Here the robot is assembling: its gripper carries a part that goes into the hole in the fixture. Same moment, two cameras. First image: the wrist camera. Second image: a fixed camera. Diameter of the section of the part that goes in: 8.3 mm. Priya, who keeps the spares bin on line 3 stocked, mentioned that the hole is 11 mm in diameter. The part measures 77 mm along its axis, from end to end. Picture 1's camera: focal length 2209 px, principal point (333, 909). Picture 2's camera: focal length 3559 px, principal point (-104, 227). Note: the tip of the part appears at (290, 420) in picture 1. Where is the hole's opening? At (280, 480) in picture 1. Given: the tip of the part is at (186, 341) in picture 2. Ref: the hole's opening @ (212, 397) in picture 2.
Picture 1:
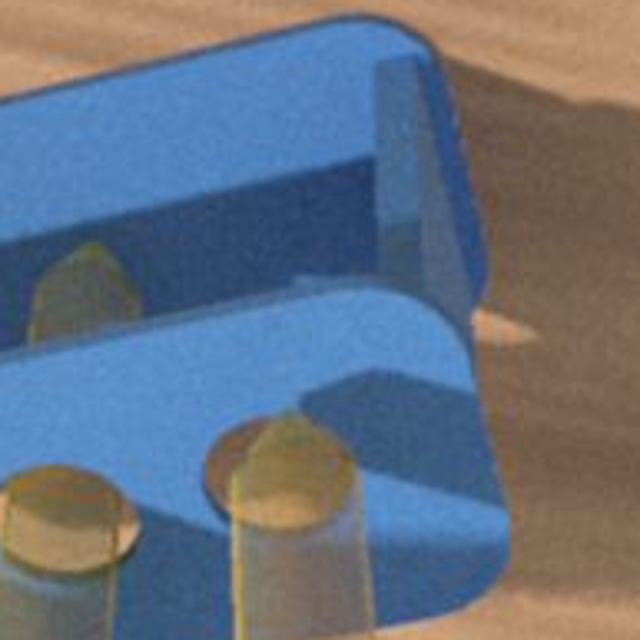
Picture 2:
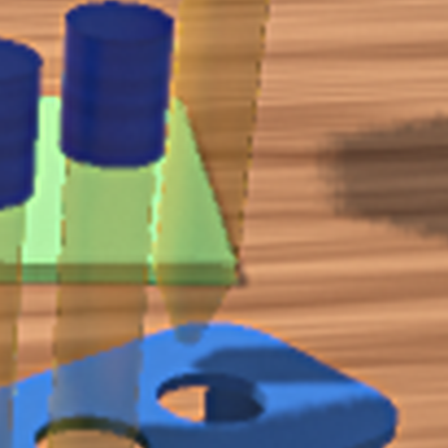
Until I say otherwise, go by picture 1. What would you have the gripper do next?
Tilt the part's rear end 2.9° left, pivoting on its tip. Shift the part 7.1 mm away from the camera. Then guide it straight in.
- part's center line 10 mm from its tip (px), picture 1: (297, 515)
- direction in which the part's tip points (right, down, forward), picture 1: [-0.05, -0.74, 0.67]
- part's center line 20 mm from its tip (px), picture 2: (208, 151)
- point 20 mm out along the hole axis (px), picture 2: (227, 209)
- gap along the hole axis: 2.7 mm
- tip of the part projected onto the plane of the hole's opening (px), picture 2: (184, 365)
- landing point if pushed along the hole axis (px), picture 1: (291, 395)
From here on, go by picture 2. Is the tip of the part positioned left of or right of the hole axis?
left
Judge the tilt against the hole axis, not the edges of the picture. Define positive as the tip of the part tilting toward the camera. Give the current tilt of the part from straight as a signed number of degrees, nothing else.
2.7
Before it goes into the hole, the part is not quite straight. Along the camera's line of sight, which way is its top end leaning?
Away from the camera
